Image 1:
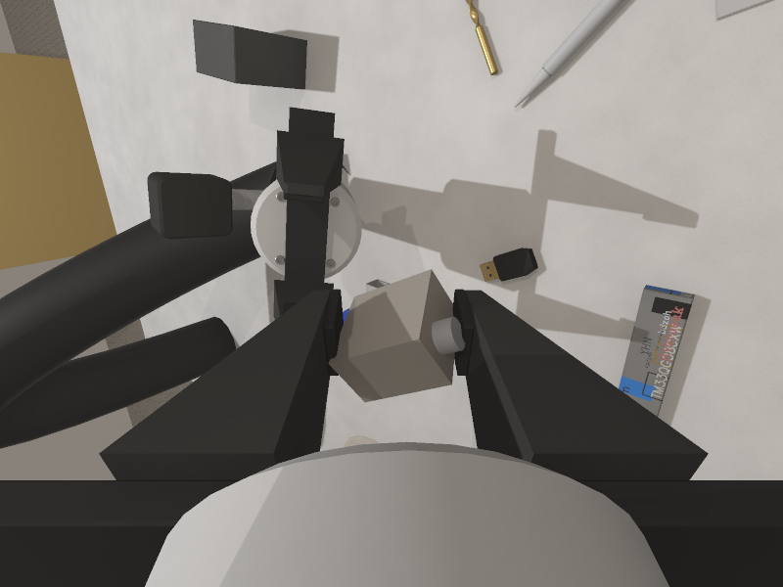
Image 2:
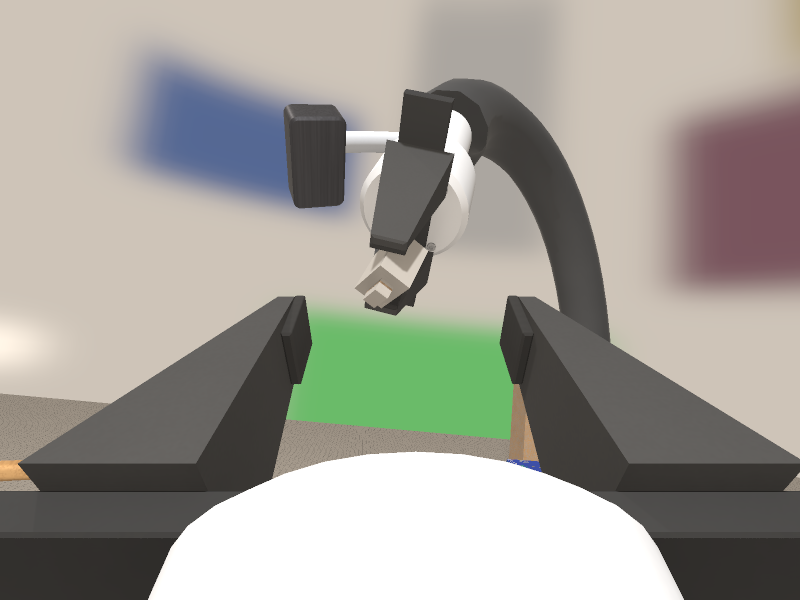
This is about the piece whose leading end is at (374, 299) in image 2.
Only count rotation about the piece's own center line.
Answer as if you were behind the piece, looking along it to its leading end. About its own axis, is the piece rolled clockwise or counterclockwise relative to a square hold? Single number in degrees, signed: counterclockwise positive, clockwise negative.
31

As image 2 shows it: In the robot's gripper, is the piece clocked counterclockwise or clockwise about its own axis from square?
clockwise

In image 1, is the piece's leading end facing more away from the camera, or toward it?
away

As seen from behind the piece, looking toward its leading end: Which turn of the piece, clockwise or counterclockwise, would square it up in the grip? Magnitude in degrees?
clockwise, 31°
